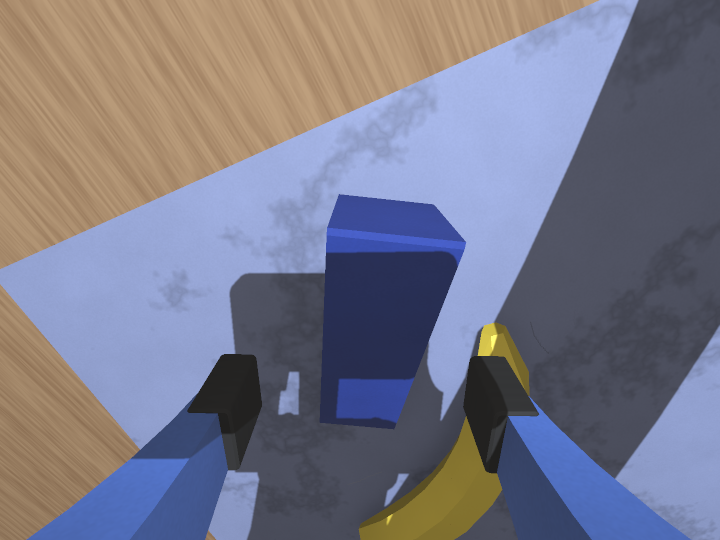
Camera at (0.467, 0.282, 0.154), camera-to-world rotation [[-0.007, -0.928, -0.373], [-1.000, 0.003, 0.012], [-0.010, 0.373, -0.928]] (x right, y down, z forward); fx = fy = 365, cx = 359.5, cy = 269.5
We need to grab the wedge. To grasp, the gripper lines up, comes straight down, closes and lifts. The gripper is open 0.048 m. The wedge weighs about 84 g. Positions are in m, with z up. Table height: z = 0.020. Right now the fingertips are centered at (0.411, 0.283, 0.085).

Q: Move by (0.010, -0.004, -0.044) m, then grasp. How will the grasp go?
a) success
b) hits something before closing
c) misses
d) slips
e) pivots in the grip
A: a

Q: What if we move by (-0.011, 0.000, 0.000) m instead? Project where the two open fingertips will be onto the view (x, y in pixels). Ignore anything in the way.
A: (264, 416) and (461, 418)

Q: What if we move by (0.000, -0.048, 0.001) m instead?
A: (468, 385) and (679, 387)

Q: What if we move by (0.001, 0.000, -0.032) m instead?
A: (286, 311) and (439, 312)

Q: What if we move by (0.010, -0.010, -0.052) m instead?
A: (323, 263) and (459, 264)
